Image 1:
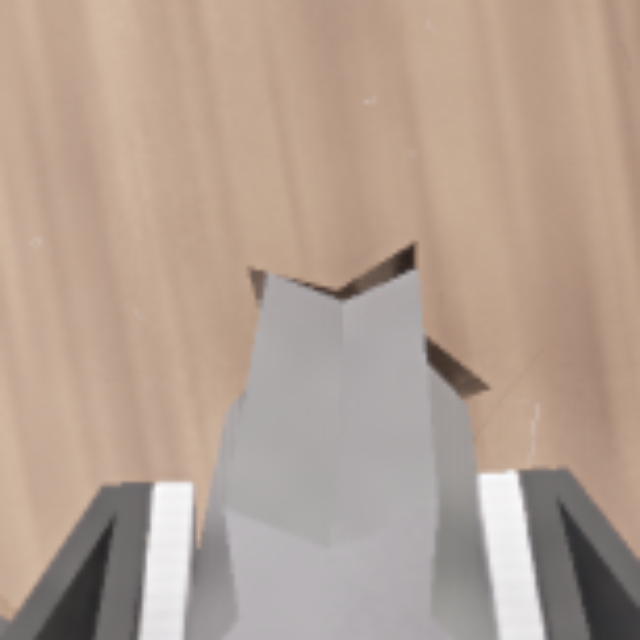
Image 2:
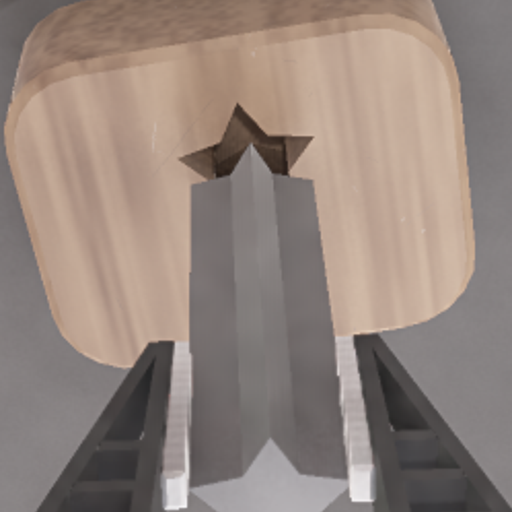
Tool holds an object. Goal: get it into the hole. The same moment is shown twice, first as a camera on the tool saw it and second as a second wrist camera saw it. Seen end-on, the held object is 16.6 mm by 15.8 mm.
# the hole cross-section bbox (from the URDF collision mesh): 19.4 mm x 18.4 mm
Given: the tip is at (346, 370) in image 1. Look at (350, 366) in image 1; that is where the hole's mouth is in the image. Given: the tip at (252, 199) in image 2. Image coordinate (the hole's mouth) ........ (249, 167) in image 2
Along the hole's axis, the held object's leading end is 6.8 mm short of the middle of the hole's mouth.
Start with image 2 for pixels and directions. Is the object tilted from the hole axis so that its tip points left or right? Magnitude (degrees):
0.2 degrees right
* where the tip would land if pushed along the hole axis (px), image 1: (347, 349)
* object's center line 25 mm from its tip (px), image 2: (259, 302)
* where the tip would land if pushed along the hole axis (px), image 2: (250, 175)

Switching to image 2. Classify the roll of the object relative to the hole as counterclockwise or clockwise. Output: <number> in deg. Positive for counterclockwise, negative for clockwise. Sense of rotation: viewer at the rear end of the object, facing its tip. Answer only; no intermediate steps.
-7.6
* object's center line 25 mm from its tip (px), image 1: (342, 460)
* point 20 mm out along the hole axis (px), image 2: (254, 243)

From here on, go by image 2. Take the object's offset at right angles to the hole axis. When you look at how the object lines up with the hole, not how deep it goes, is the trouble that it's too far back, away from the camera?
Yes

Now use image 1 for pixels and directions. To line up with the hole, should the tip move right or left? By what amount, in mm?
0.2 mm right
